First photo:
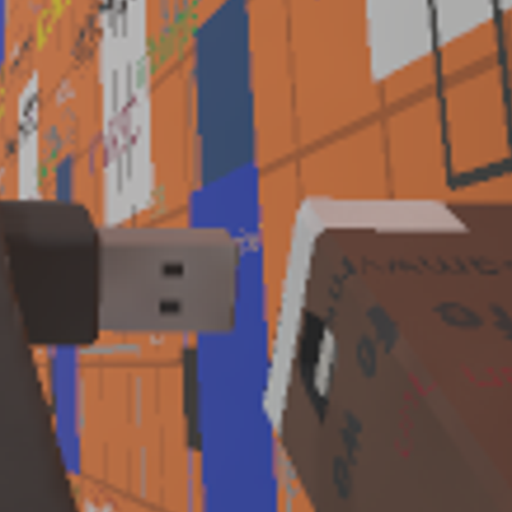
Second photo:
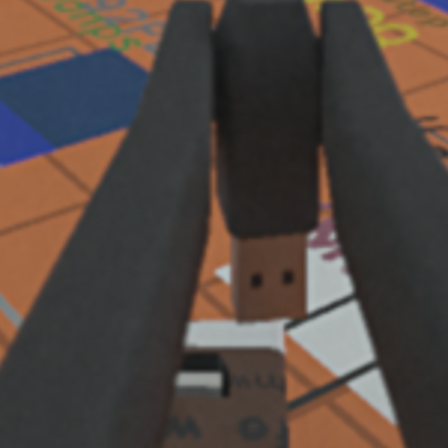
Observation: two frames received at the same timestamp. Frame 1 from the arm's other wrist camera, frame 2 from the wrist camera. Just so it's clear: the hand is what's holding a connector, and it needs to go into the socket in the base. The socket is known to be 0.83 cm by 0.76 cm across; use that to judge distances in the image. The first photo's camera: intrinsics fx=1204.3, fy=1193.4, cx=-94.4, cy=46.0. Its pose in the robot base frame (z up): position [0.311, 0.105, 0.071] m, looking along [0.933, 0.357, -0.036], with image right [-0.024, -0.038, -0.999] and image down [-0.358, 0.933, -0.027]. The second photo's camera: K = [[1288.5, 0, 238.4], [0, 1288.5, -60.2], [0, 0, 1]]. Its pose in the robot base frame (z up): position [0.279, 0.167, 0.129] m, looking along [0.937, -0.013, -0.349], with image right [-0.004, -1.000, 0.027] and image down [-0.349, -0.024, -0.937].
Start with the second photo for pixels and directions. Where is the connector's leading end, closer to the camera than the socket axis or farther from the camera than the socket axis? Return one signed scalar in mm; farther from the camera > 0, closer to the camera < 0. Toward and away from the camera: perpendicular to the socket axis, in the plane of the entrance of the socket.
1.5

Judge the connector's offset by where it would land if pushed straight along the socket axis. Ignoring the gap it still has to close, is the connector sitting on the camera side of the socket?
No

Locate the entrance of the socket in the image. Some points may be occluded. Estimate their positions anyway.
(193, 373)

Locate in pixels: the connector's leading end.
(266, 303)

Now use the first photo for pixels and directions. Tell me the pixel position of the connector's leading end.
(226, 272)

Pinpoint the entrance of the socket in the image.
(316, 360)

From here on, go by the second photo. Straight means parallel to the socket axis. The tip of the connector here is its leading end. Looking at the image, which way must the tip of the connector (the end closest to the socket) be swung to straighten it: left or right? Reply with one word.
left

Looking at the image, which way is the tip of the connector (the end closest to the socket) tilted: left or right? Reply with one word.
right

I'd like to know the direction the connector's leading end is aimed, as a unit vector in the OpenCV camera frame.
[0.00, 0.95, 0.33]

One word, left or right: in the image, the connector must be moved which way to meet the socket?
left

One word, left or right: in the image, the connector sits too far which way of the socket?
right

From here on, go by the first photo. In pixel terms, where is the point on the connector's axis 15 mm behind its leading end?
(57, 271)

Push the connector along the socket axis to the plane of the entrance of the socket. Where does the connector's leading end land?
(325, 274)

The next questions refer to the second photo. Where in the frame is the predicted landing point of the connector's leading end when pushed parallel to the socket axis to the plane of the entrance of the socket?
(263, 367)

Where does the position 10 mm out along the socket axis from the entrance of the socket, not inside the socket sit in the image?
(194, 301)

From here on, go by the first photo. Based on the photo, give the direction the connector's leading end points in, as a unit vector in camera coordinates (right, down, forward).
[1.00, 0.01, 0.00]

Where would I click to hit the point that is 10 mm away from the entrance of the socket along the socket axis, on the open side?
(206, 358)

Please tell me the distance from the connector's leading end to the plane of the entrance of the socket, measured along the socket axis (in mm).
8.9 mm

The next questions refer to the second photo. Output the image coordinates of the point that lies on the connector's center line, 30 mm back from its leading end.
(267, 65)

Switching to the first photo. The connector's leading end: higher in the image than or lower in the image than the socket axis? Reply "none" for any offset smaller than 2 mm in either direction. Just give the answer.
higher

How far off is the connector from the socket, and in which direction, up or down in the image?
7.6 mm up
